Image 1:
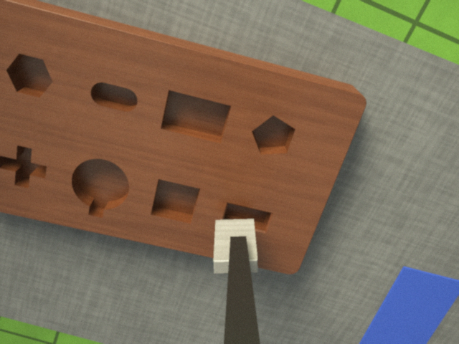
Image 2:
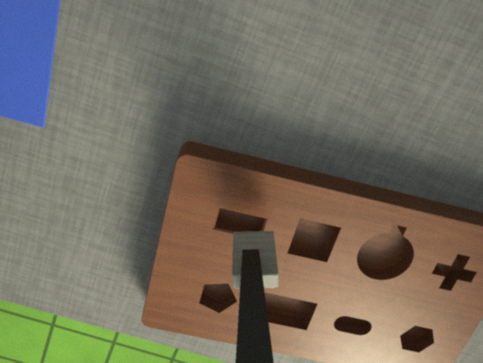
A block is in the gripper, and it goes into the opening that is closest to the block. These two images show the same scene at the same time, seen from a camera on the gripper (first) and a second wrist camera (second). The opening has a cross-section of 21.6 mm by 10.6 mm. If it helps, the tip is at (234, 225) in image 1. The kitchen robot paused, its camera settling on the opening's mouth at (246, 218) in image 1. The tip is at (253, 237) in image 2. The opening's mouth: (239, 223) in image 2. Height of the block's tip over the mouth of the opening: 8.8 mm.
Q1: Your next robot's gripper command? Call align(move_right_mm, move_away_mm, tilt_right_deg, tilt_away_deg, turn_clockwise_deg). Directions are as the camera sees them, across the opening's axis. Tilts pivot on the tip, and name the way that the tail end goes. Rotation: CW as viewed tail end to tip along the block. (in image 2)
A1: align(-6.0, -1.8, 0, 0, 17)
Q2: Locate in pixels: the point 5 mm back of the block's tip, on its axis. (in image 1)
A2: (234, 230)
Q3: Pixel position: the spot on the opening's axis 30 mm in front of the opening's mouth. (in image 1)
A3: (249, 255)
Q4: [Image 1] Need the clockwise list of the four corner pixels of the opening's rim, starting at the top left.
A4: (228, 204), (271, 214), (265, 231), (222, 222)
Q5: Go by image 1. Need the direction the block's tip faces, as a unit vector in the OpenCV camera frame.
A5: [0.00, -0.42, 0.91]
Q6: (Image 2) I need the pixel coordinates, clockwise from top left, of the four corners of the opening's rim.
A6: (219, 208), (265, 219), (259, 238), (214, 228)
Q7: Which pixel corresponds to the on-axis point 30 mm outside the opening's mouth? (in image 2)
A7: (239, 262)
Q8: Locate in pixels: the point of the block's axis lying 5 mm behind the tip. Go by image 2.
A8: (253, 243)
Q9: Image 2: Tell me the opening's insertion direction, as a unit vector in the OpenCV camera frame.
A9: [0.00, -0.42, 0.91]
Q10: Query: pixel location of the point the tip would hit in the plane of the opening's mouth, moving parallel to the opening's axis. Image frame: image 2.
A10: (253, 227)
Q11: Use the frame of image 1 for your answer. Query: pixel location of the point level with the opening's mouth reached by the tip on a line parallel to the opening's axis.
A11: (234, 215)
